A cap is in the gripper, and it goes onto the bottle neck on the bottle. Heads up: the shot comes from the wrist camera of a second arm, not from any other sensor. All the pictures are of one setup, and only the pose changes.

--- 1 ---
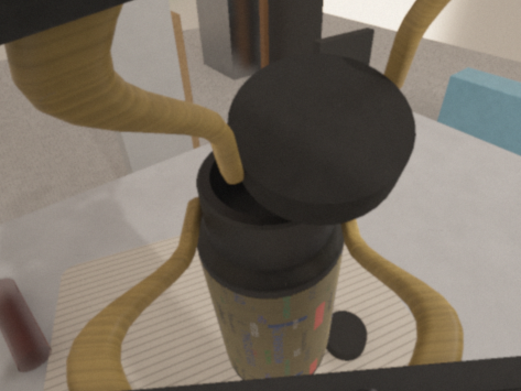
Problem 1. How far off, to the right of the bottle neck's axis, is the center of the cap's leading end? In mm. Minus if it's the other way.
14.4
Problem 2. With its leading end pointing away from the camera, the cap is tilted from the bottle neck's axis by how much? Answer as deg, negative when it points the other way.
18
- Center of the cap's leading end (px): (318, 146)
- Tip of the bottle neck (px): (268, 170)
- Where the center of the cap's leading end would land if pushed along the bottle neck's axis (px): (316, 169)
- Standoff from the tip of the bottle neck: 9.1 mm

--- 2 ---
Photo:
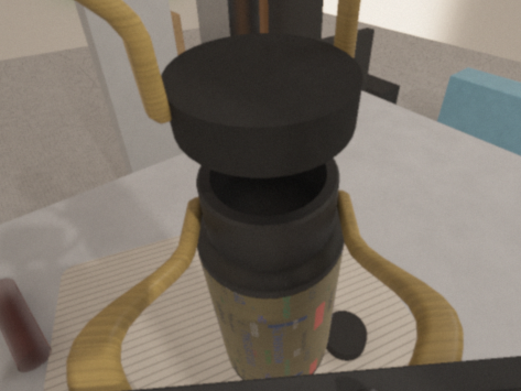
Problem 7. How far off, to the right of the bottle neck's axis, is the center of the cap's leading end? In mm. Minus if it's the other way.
0.0
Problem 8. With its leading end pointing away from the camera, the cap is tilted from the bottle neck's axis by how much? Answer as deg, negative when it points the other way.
0
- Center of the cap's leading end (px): (266, 115)
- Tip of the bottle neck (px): (268, 170)
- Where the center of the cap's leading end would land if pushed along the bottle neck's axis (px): (268, 170)
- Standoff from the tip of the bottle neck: 19.7 mm

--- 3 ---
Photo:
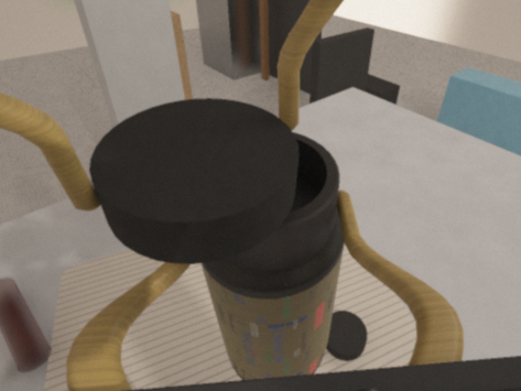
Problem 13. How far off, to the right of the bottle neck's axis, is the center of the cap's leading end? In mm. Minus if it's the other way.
-18.0
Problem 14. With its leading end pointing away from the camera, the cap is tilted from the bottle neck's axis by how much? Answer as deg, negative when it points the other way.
-2
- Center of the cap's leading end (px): (205, 186)
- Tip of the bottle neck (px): (268, 170)
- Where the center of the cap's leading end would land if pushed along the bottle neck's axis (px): (208, 198)
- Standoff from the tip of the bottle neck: 4.8 mm

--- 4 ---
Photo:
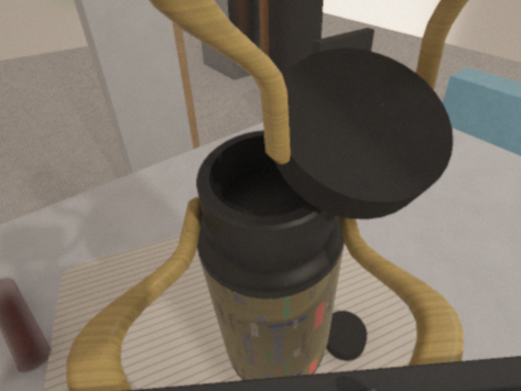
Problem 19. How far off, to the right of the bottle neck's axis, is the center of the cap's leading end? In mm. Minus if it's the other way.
24.1
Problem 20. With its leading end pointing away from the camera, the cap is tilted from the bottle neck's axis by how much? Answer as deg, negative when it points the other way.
21
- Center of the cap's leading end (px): (351, 140)
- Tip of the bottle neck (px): (268, 170)
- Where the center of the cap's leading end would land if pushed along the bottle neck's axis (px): (347, 164)
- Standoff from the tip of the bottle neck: 9.1 mm

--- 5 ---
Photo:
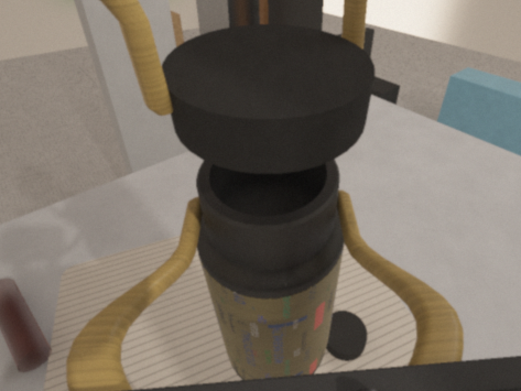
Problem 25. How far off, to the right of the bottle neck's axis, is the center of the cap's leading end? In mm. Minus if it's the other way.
1.4
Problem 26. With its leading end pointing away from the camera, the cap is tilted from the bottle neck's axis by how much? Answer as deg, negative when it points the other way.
0
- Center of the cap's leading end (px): (271, 109)
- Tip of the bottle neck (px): (268, 170)
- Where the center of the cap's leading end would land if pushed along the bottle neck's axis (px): (273, 175)
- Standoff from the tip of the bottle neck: 23.2 mm

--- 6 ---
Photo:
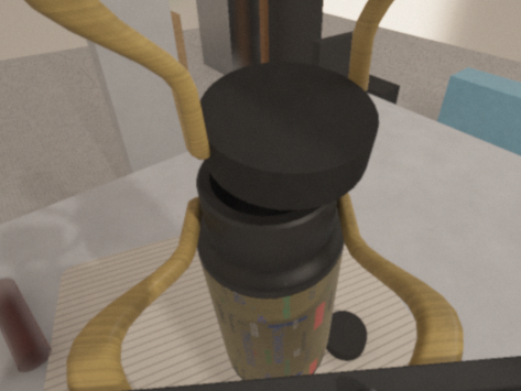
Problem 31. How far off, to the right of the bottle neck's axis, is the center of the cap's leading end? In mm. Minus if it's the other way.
5.7
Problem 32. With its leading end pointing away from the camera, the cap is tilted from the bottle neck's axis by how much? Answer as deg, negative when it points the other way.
4
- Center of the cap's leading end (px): (287, 143)
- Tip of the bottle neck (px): (268, 170)
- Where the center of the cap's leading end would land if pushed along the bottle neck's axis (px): (287, 164)
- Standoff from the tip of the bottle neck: 8.3 mm

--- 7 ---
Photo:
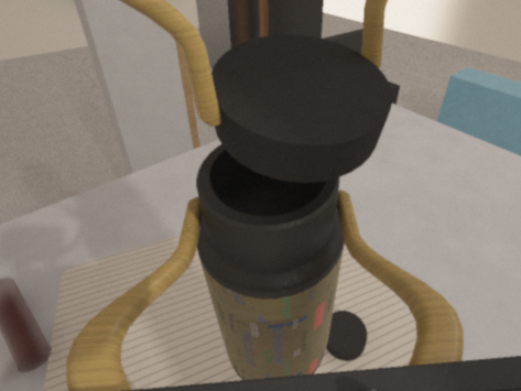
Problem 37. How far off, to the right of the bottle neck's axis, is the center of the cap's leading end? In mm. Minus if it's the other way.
8.8
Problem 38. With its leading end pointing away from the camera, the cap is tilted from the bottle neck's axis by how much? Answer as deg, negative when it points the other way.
7
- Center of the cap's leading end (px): (297, 118)
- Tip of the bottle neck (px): (268, 170)
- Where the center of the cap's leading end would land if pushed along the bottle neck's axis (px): (296, 155)
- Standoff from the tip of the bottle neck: 14.5 mm

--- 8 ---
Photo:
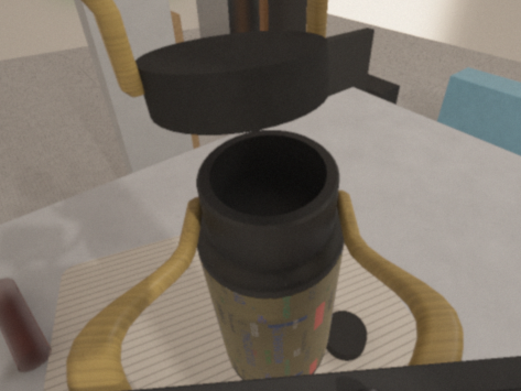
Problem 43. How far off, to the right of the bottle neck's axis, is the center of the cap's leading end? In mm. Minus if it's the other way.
-6.0
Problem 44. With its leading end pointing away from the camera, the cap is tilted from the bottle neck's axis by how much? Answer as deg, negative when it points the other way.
-12
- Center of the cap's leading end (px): (242, 97)
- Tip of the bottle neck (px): (268, 170)
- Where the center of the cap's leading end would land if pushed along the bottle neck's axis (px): (248, 158)
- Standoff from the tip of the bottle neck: 22.2 mm
